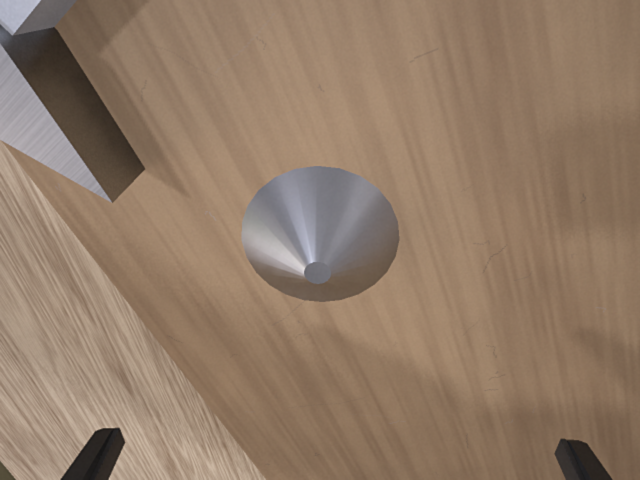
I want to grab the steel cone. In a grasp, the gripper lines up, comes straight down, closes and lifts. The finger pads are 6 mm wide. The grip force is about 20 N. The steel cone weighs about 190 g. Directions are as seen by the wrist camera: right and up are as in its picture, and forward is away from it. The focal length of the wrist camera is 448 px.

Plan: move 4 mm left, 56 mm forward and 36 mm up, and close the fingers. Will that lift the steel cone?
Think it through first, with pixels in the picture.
Open fingertips: [179, 269] and [463, 272]
Their height above the table: 14 mm
Way in: clear.
The fingers overlap it by 8 mm from their tips.
They meet a corner or a slope.
That's too steep for friction to hold.
Answer: No
